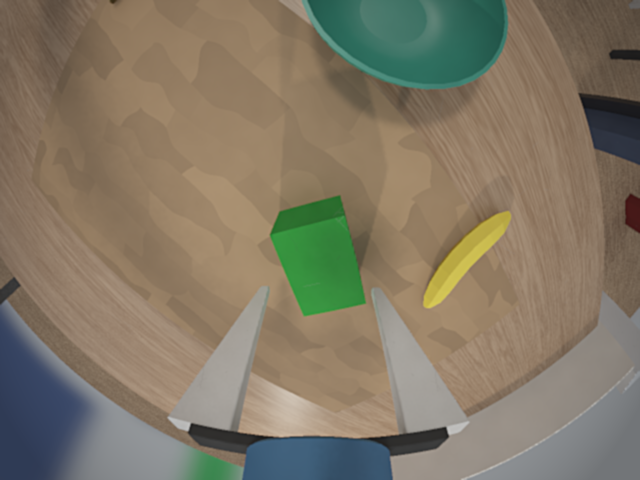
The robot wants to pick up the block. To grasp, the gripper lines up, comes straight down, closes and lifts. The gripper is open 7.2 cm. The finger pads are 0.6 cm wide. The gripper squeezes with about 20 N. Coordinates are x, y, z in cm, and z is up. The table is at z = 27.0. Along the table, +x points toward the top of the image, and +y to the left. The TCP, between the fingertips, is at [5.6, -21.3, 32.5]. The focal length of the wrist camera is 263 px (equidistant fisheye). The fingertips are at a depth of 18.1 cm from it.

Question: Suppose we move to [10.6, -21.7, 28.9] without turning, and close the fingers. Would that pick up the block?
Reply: No.
